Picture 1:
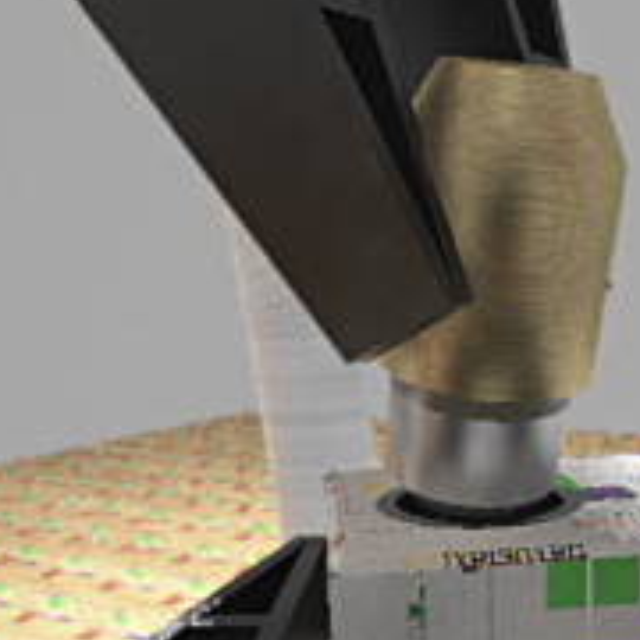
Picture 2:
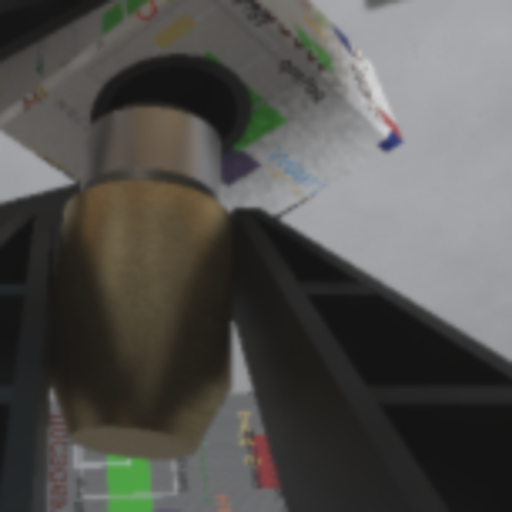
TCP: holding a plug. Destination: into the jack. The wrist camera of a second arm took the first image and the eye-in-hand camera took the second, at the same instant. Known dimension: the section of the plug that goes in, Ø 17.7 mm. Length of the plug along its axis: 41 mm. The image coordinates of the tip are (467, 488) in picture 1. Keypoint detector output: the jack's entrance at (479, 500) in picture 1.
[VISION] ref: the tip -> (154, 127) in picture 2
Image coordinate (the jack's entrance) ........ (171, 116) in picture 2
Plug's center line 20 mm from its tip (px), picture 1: (490, 300)
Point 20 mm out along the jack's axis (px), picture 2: (187, 232)
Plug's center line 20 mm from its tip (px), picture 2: (144, 266)
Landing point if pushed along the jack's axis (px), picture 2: (153, 118)
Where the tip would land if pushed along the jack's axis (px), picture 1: (468, 505)
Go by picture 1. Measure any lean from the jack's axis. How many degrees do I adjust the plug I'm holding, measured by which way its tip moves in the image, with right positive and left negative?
7°
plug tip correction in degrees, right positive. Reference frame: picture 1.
7
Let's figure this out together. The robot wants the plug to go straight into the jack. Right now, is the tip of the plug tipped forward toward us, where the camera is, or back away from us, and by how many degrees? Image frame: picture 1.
Back away from us, 14 degrees.
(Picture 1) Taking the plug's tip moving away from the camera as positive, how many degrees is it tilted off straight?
14°
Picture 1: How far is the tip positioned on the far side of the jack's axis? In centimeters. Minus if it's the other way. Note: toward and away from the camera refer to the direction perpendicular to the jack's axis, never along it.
-0.21
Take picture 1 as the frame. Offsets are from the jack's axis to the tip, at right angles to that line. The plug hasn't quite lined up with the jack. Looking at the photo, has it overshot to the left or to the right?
It has overshot to the left.
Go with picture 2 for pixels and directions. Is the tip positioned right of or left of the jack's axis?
Left
